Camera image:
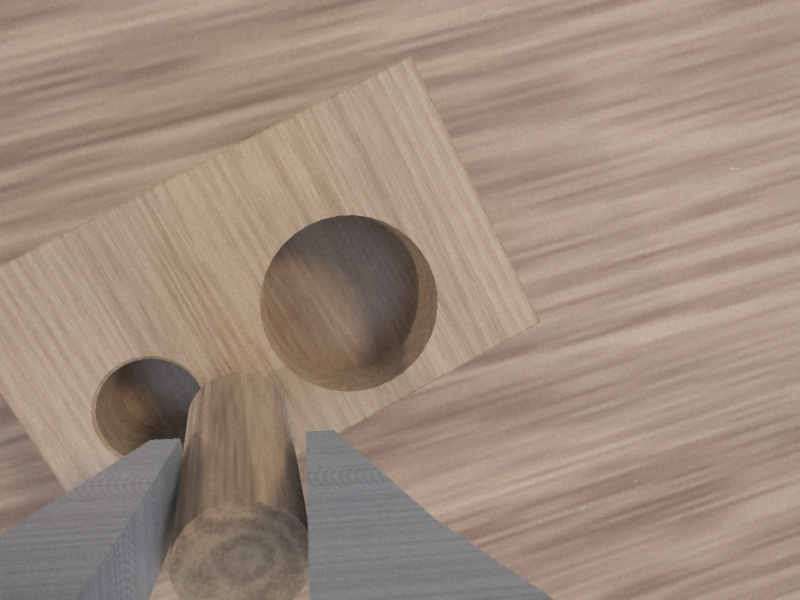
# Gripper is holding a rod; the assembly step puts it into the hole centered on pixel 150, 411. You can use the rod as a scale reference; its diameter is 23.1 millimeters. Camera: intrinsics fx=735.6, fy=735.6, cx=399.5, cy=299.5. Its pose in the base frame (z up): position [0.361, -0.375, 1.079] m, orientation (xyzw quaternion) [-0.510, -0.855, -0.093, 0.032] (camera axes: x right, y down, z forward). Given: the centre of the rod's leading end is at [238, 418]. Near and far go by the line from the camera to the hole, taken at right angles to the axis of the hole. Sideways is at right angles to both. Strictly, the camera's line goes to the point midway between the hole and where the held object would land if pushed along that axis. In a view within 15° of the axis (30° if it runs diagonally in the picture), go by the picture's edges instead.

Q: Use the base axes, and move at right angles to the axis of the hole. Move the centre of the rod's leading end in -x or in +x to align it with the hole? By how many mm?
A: +x, 9.6 mm
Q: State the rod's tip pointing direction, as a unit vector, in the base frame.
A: [-0.09, -0.13, -0.99]
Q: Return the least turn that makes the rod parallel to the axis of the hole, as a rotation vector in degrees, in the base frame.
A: [8, -5, 0]
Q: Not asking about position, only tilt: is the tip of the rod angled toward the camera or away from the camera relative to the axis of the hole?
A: Toward
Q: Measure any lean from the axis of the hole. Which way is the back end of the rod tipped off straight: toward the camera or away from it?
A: The back end is tipped away from the camera.
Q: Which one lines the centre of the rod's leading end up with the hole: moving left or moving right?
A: Left
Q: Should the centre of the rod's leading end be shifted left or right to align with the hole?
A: Left
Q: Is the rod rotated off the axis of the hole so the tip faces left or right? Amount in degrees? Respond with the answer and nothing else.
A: Left, 7 deg
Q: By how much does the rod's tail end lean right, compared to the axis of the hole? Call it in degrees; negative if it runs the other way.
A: 7
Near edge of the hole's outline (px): [172, 363]
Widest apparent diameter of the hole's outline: 111 px
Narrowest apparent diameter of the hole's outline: 103 px
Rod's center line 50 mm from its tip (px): [242, 540]
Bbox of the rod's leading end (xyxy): [188, 372, 288, 462]
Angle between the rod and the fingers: 11 deg
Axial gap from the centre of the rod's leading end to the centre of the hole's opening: 6.6 mm
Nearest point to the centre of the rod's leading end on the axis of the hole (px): [145, 419]
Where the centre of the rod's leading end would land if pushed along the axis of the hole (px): [240, 410]
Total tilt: 9 deg
